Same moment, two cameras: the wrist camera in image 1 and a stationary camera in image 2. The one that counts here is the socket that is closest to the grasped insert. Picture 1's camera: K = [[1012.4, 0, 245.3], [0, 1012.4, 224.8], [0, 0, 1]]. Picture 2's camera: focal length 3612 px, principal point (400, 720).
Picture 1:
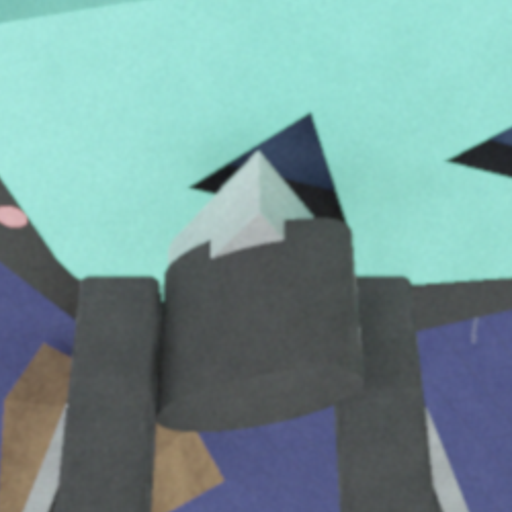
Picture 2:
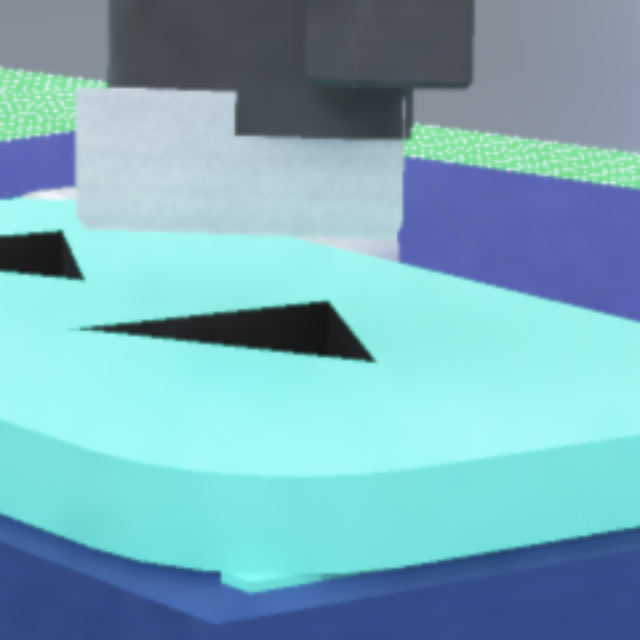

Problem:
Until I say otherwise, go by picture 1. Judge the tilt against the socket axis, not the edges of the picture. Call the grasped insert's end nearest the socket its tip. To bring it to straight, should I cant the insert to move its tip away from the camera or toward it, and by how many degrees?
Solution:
Tip away from the camera, 1.6°
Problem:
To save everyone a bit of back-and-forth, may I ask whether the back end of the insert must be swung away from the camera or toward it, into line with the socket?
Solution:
Toward
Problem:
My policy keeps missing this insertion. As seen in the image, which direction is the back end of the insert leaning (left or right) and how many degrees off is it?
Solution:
Right, 6.2 degrees
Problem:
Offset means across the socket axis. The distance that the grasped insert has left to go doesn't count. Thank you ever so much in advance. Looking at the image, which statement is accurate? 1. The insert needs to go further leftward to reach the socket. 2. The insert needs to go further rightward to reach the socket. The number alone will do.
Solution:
2
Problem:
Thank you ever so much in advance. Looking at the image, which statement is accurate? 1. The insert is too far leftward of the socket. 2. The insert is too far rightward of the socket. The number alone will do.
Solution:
1
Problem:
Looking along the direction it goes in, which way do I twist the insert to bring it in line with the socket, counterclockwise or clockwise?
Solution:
Twist it 12.5° clockwise.
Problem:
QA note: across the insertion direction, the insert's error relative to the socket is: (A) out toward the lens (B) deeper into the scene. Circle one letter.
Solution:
A
